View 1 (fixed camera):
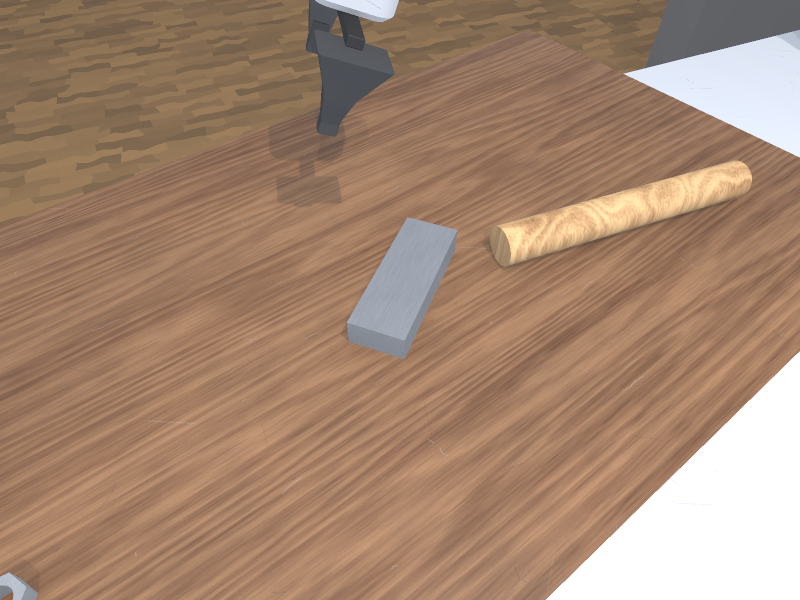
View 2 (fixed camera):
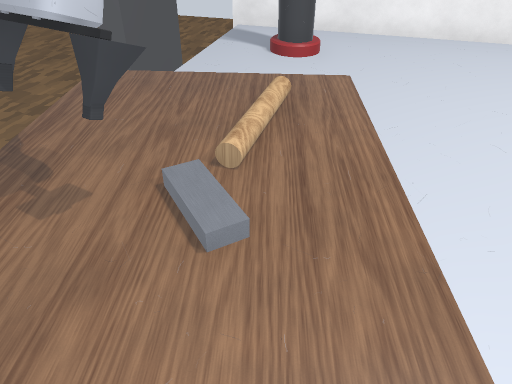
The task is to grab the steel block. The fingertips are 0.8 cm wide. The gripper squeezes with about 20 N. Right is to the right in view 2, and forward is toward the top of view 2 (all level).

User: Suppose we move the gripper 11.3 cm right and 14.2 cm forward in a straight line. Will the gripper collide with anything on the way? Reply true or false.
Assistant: false
